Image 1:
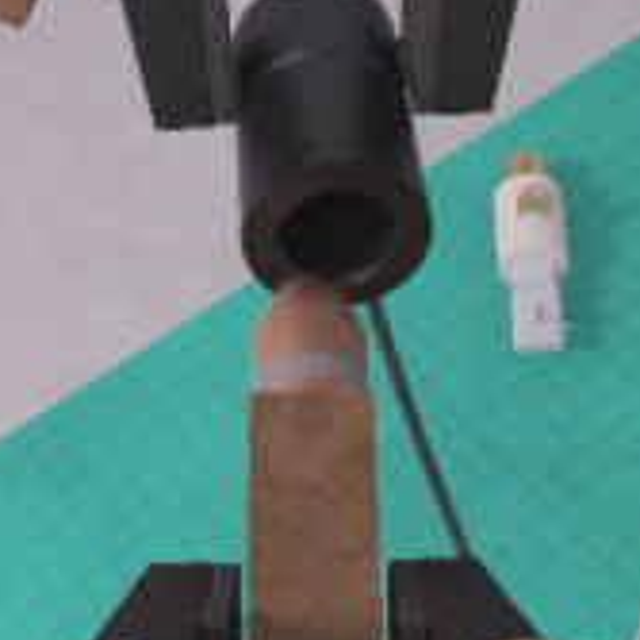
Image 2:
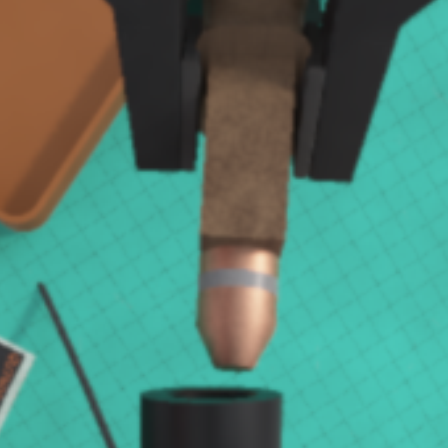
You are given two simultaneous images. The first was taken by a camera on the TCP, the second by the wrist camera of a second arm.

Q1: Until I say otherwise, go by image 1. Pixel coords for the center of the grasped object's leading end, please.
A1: (309, 287)
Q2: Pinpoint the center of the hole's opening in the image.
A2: (337, 240)
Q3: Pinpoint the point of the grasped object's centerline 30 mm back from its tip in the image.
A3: (314, 556)
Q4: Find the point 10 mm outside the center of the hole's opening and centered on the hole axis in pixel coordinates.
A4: (345, 308)
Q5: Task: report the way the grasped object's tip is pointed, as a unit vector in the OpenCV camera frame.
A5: [-0.02, -0.94, 0.34]
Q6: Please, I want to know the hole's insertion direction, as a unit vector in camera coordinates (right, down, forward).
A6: [-0.08, -0.82, 0.56]
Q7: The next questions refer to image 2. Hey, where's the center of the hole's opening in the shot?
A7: (211, 393)
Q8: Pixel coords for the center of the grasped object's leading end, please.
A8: (233, 368)
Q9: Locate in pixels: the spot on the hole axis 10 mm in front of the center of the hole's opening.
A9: (211, 323)
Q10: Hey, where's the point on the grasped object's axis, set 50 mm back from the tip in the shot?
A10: (251, 43)
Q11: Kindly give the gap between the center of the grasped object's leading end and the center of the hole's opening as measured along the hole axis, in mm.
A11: 3 mm
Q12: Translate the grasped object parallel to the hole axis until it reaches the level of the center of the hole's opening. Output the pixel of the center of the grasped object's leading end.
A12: (233, 390)
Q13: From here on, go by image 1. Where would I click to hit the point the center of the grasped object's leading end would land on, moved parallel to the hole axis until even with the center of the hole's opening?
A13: (307, 265)
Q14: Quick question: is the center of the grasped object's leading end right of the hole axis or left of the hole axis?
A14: Left
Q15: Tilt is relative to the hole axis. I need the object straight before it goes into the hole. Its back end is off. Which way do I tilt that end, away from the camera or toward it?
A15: Toward the camera.
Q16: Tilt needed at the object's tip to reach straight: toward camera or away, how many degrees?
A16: Away, 14°
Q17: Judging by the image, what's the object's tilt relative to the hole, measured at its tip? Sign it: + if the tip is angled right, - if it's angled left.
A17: 4°
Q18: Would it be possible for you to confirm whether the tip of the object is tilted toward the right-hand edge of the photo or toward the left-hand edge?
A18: It is tilted toward the right-hand edge.
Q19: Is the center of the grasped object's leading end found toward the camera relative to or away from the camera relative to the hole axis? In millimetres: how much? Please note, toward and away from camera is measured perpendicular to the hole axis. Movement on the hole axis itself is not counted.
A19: Away, 3 mm
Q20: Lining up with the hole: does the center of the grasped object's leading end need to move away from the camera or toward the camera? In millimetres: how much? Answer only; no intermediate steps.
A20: Toward, 3 mm
